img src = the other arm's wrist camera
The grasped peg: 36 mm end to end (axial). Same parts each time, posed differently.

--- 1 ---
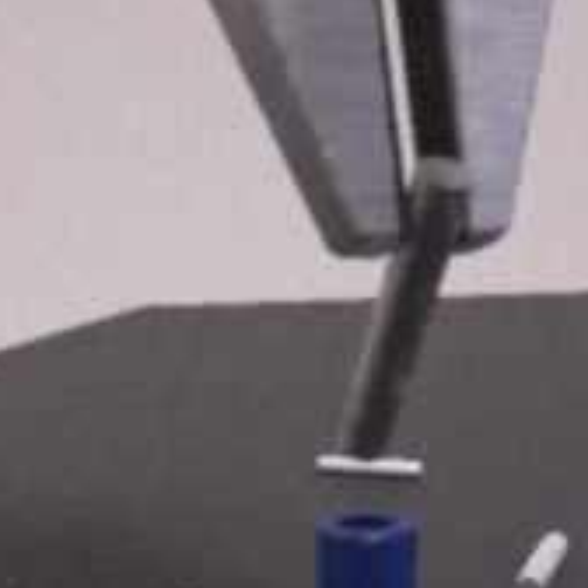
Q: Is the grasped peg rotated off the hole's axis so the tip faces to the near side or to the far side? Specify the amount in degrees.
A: 29 deg to the far side
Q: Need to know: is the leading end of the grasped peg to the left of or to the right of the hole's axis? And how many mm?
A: 0.5 mm left
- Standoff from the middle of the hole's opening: 10.1 mm

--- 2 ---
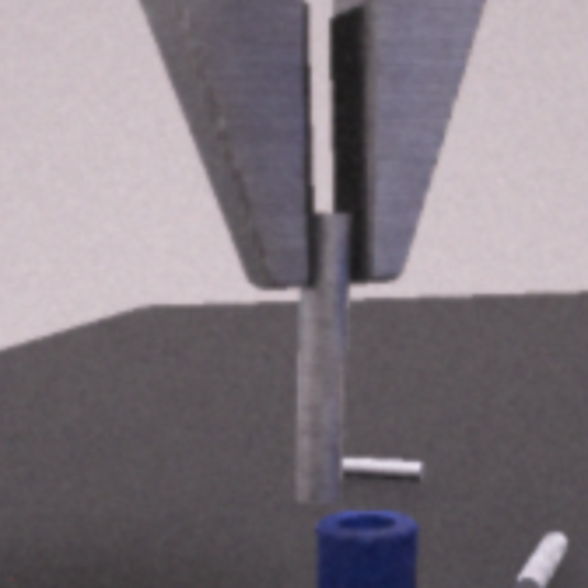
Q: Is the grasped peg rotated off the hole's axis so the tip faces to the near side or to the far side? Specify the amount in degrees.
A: 2 deg to the near side
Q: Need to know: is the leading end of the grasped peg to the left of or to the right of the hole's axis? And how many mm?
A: 6.3 mm left
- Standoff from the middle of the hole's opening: 1.6 mm

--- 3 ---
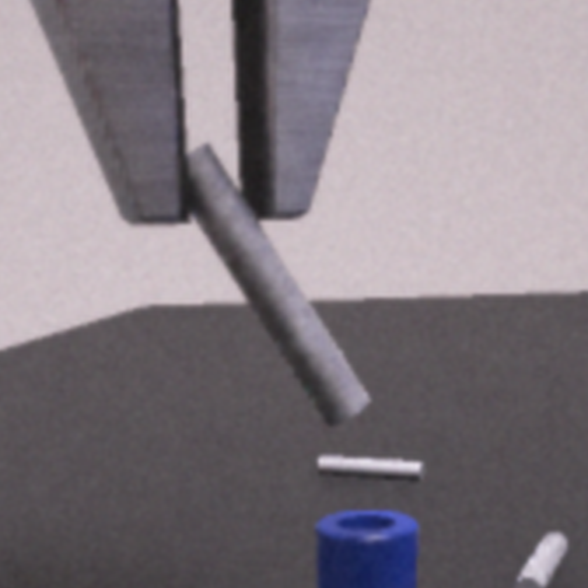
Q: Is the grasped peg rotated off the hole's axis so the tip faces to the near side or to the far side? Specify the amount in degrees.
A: 4 deg to the far side
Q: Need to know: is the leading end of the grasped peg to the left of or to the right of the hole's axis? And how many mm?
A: 2.1 mm left
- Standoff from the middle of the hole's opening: 13.7 mm

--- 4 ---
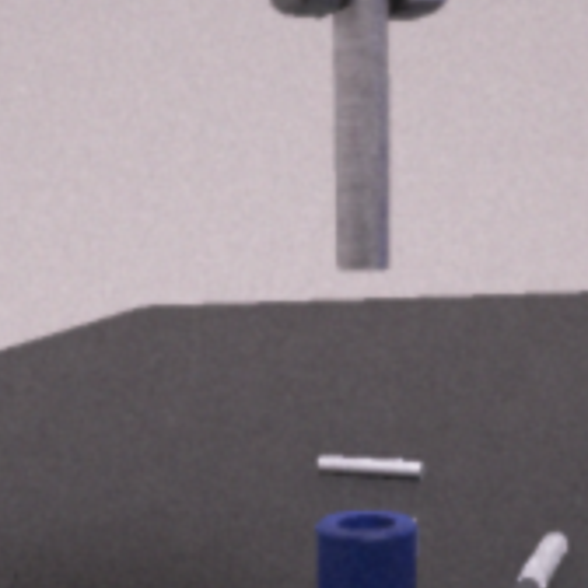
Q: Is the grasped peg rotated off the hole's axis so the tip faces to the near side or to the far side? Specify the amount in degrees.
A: 0 deg
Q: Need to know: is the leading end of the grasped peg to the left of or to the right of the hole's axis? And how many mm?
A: 0.0 mm
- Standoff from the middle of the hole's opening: 31.3 mm

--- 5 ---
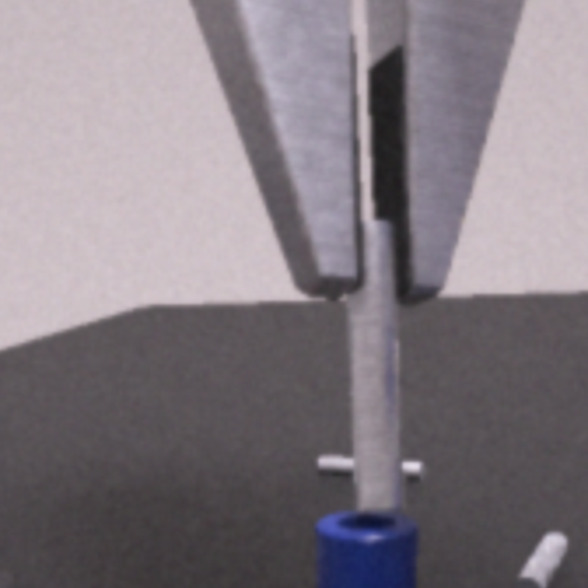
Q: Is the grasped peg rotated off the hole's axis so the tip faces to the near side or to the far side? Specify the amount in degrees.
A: 18 deg to the near side
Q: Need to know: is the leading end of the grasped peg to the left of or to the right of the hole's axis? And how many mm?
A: 1.8 mm right
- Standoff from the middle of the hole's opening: 1.3 mm

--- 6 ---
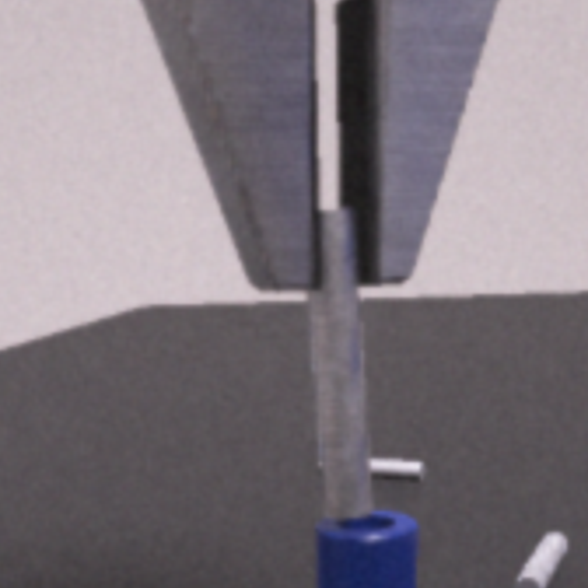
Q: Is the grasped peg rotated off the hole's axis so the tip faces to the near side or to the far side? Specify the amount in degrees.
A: 2 deg to the near side
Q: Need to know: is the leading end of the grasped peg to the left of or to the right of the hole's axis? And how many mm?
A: 2.3 mm left
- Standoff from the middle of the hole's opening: 1.7 mm

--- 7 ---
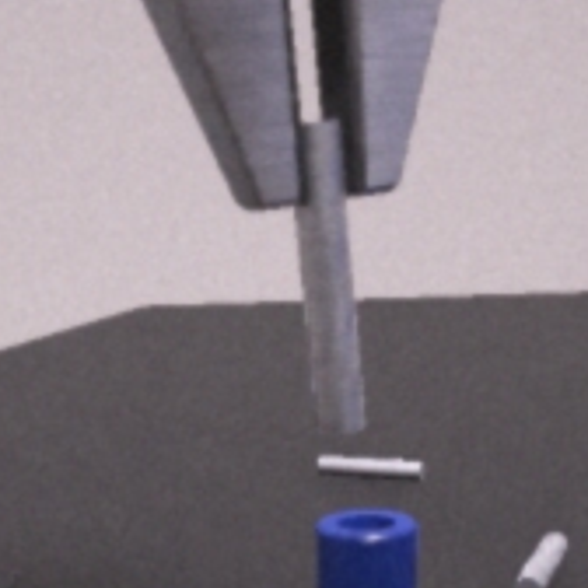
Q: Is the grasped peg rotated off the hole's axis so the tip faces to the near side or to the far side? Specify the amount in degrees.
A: 4 deg to the far side
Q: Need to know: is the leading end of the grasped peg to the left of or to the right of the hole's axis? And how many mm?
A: 3.1 mm left
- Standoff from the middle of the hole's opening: 11.7 mm

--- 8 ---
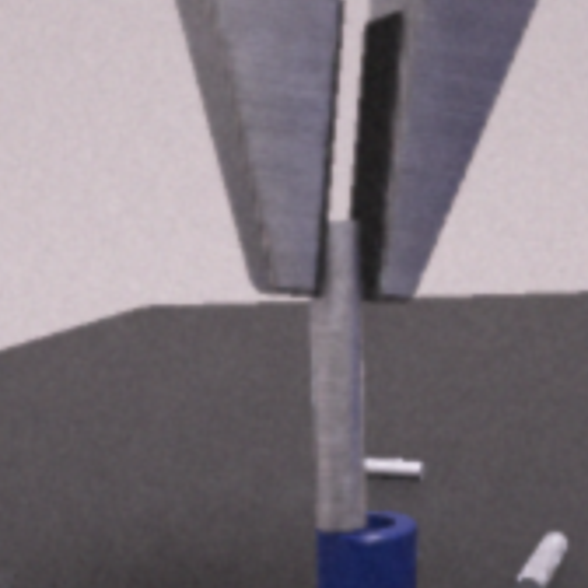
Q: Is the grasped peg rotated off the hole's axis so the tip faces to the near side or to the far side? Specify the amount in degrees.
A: 5 deg to the near side
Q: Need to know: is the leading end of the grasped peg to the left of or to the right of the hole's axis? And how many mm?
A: 3.2 mm left
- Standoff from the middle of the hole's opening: 0.4 mm
